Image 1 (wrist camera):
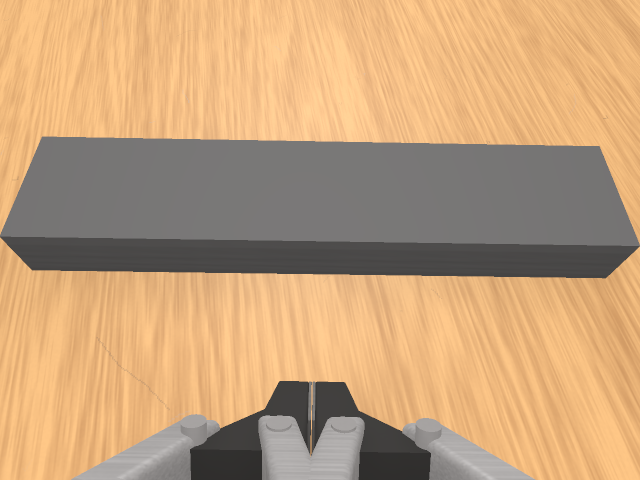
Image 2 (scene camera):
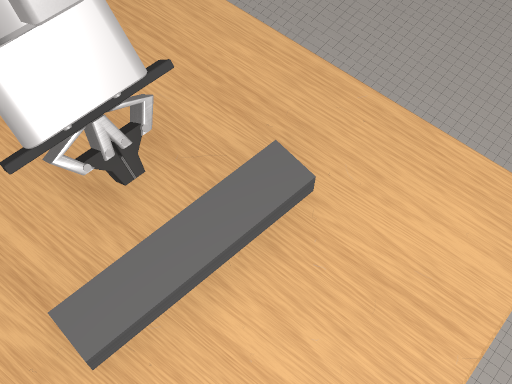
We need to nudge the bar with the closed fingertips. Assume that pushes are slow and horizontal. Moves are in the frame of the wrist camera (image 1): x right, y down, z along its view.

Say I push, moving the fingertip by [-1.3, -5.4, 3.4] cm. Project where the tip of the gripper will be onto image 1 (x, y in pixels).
[270, 196]

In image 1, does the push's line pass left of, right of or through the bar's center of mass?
Left of it

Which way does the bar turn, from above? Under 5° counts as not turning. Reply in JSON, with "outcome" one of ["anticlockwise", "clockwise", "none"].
{"outcome": "clockwise"}
